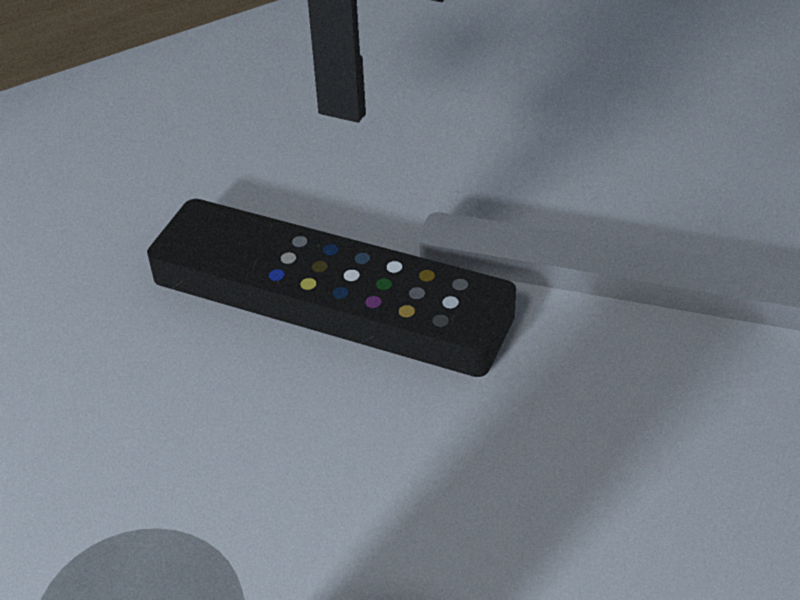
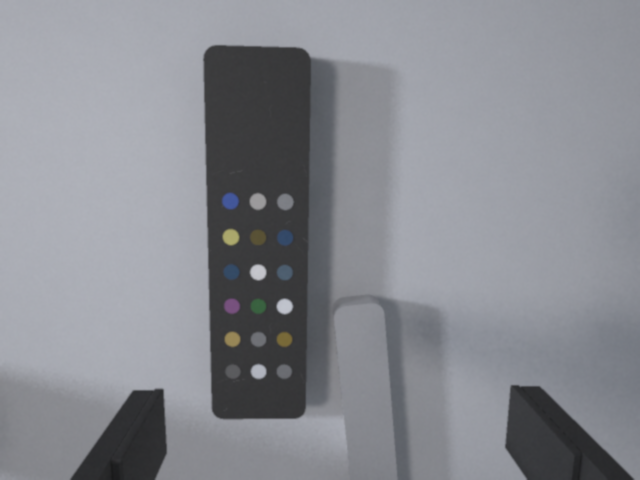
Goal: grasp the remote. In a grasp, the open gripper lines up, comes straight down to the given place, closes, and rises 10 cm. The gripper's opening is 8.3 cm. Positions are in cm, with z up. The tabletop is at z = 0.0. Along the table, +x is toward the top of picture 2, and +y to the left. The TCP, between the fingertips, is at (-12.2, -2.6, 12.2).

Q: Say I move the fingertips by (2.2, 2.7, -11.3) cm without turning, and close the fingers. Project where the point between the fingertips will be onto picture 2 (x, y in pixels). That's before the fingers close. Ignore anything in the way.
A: (261, 243)

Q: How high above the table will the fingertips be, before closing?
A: 0.9 cm

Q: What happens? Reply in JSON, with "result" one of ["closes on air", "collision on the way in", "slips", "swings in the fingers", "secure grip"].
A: {"result": "secure grip"}
